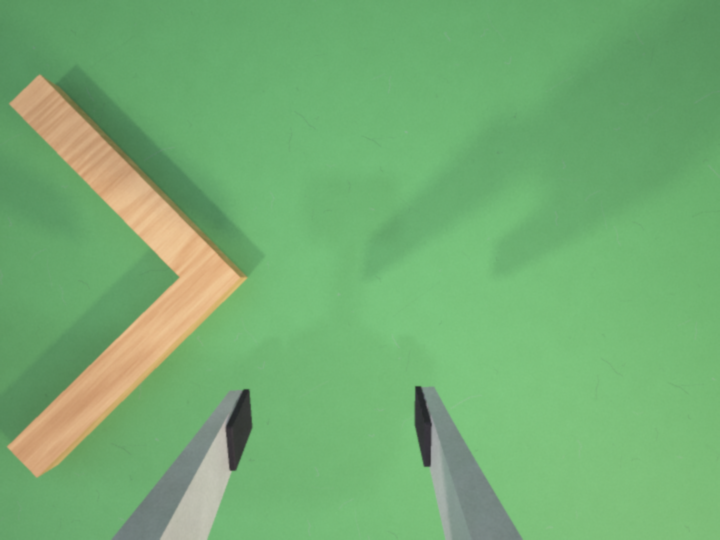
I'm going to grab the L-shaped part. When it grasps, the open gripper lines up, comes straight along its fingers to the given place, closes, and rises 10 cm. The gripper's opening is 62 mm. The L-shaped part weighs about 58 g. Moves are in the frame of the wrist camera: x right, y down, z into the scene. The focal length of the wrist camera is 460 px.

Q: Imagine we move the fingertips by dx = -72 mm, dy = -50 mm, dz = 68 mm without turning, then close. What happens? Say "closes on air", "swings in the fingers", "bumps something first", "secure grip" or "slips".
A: secure grip

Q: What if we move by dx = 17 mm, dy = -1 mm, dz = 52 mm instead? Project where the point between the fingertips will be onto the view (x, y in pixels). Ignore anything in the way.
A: (373, 372)

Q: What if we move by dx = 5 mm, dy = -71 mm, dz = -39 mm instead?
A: (343, 204)

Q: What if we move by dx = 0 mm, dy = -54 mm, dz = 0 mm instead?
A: (333, 264)

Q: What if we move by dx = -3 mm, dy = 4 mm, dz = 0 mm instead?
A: (323, 418)
